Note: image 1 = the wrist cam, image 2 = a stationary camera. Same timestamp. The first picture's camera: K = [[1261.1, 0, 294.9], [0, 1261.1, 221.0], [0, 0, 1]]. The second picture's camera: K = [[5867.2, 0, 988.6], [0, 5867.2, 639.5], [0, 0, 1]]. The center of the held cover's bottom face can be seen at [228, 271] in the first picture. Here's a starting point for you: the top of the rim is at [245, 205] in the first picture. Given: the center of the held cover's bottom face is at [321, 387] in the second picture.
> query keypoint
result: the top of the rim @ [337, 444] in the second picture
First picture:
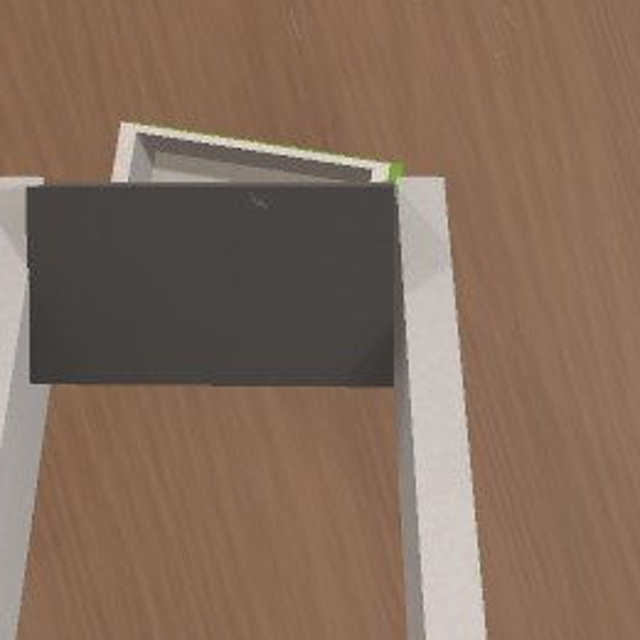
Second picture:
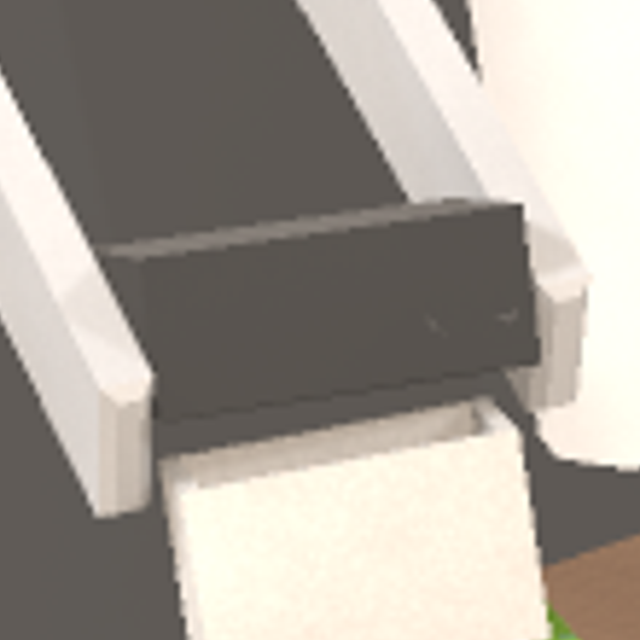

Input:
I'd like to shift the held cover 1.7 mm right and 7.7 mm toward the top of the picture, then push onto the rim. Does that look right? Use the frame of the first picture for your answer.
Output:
Not yet. Swing the held cover's top 4° right and 7° toward the top of the picture, pivoting on its lower end. Twist it 9° clockwise, as seen from its top. Then make that move, and push it straight on.
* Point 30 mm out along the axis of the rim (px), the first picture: [228, 180]
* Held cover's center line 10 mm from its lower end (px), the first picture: [215, 281]
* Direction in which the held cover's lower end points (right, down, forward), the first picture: [0.08, -0.06, 1.00]
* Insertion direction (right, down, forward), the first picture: [0.01, 0.06, 1.00]
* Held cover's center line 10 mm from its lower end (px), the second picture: [307, 280]
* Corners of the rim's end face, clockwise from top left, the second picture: [157, 459], [487, 397], [518, 430], [180, 494]
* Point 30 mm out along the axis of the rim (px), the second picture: [285, 125]
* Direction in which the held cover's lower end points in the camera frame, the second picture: [0.11, 0.98, 0.15]
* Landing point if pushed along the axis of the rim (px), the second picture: [327, 426]
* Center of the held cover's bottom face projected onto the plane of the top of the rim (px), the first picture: [230, 272]
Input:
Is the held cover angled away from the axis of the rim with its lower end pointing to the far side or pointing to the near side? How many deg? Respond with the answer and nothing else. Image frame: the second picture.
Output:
Near side, 8°
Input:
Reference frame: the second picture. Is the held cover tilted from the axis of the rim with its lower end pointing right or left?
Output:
Left
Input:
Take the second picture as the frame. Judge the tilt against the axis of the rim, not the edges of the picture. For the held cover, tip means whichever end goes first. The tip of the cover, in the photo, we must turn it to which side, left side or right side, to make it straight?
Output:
right
